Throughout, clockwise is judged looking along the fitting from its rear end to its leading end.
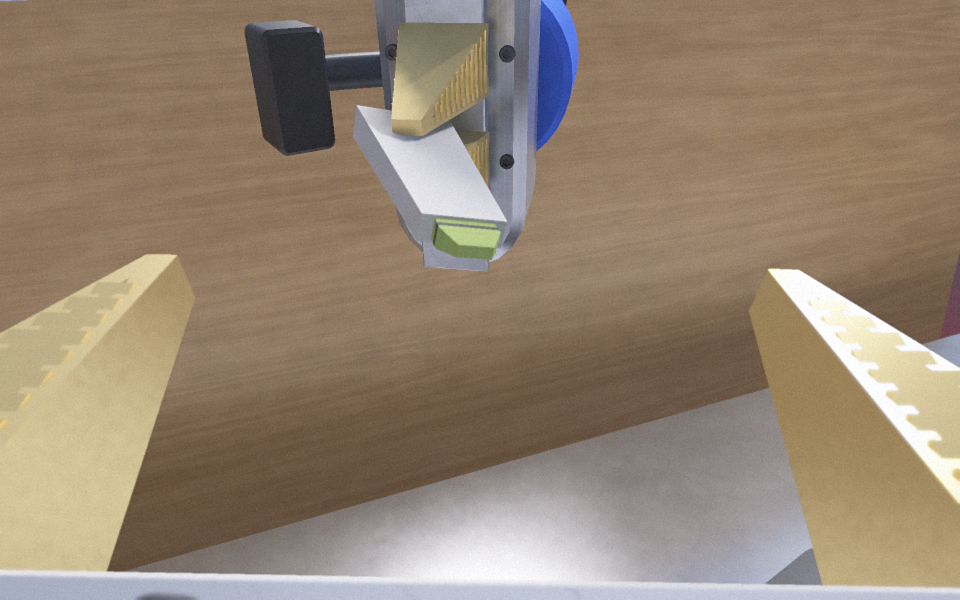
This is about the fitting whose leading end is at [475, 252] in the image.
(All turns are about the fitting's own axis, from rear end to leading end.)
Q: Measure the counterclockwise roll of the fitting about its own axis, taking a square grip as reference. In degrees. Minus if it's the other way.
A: 13
